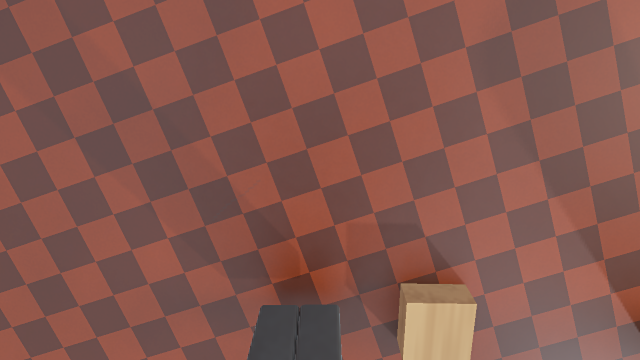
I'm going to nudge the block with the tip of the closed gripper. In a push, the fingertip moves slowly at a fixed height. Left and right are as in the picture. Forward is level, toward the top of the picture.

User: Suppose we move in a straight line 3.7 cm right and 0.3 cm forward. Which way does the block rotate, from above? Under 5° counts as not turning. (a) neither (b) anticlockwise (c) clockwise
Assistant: c

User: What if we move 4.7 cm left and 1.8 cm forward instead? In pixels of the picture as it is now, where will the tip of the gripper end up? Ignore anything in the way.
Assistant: (152, 268)

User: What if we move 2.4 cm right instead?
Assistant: (372, 317)
